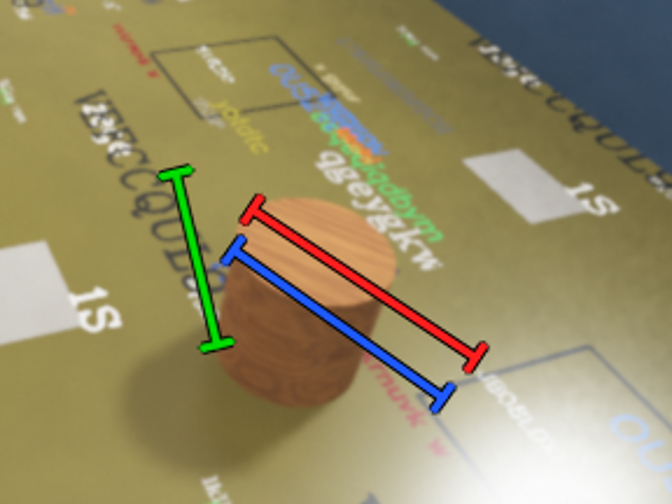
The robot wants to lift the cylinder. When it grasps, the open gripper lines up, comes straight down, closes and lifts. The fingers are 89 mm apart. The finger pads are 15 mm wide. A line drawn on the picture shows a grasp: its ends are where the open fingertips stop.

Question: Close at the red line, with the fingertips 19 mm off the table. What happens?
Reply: A finger catches its edge, and pushes it aside.
